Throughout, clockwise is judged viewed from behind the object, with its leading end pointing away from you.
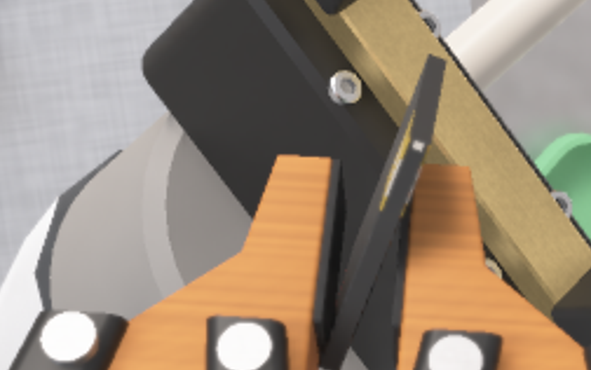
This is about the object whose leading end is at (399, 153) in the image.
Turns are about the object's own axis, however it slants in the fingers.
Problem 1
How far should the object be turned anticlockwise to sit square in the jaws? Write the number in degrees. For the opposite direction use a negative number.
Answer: 18.3
